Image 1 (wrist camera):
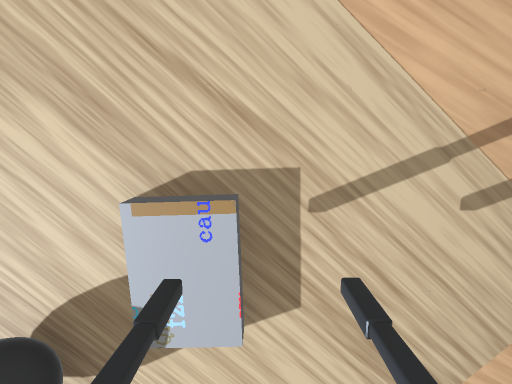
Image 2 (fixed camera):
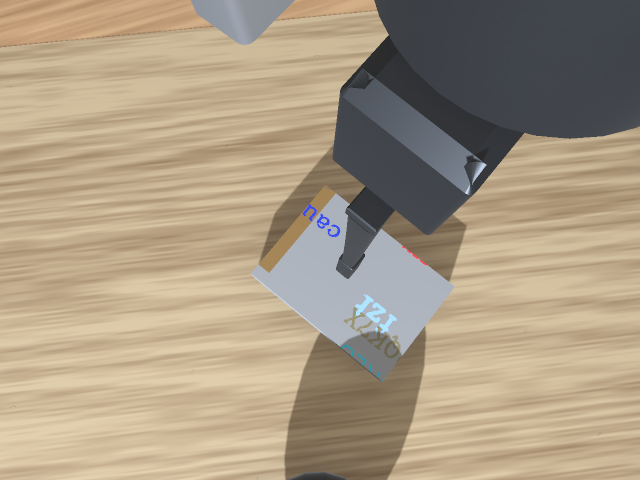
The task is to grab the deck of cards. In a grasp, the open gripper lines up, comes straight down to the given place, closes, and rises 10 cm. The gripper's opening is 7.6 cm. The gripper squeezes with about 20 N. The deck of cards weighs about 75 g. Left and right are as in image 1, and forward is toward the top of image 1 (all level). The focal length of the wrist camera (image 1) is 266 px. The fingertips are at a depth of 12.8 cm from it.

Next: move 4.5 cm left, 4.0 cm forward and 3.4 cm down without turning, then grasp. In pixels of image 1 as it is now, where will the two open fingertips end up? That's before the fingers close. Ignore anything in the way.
[118, 192] and [248, 191]

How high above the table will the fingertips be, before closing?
0.2 cm

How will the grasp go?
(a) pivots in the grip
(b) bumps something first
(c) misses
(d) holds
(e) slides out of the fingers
e

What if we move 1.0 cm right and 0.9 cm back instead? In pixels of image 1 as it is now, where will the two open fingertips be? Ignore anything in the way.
[202, 304] and [359, 303]

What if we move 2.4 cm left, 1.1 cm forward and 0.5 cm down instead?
[136, 260] and [289, 259]

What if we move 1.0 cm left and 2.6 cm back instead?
[165, 333] and [317, 333]

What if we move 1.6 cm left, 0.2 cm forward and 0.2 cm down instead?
[150, 280] and [305, 279]

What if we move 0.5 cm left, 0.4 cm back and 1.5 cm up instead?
[161, 313] and [337, 312]
